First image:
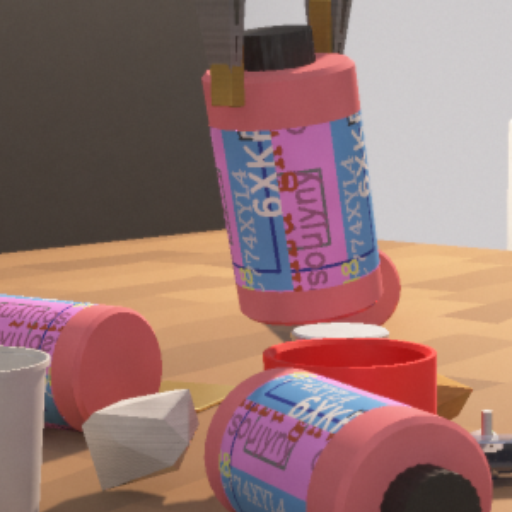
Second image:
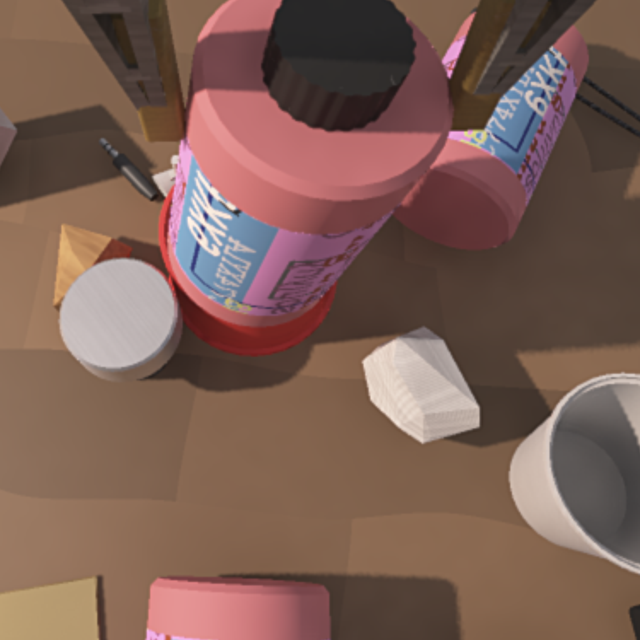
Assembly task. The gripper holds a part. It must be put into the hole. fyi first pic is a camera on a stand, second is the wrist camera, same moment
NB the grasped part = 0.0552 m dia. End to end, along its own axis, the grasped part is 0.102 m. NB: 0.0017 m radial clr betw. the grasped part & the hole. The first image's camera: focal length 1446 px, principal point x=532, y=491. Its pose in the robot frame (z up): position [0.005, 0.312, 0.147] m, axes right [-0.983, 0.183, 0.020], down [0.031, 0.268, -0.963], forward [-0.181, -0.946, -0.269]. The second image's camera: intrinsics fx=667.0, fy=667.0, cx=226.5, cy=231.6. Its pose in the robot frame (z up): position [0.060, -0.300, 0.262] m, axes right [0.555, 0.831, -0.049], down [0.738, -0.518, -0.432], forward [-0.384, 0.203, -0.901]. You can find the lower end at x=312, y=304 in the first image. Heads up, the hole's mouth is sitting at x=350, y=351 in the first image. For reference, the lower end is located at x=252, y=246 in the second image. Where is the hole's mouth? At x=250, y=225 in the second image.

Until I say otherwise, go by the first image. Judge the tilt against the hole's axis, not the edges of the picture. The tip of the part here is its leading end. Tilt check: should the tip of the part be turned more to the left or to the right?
left
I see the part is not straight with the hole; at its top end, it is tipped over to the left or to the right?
It is tipped to the left.
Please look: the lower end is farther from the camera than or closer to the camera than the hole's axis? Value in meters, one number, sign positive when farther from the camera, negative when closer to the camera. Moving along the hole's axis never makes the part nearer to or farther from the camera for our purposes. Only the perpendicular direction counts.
0.0078
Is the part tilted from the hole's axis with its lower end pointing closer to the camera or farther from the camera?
farther
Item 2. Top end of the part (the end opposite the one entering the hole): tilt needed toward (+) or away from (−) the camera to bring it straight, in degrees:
-8.4°
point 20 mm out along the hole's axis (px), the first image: x=349, y=300
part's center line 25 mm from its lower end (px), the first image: x=303, y=240
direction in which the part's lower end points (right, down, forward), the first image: [0.08, 0.90, 0.42]
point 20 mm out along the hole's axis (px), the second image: x=249, y=198
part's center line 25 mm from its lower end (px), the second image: x=266, y=213
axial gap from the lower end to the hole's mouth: 0.0173 m
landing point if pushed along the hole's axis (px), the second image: x=253, y=266
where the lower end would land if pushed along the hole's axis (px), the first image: x=313, y=348
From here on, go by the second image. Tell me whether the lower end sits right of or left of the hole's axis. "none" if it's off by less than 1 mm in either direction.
none
